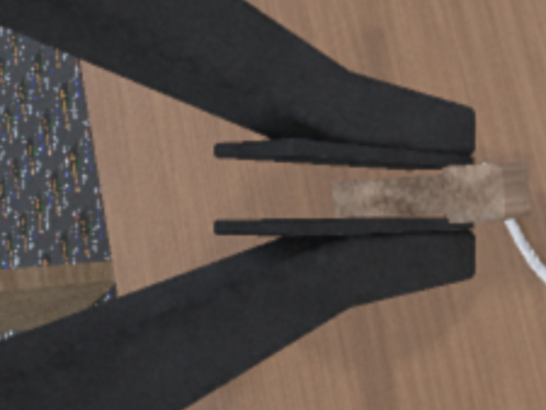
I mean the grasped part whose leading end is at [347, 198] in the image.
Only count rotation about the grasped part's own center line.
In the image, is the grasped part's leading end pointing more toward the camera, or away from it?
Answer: away

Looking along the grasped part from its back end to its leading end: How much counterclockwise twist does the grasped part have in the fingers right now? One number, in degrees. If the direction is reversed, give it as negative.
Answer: 5

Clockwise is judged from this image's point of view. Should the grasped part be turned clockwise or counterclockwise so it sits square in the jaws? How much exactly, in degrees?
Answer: clockwise, 5 deg
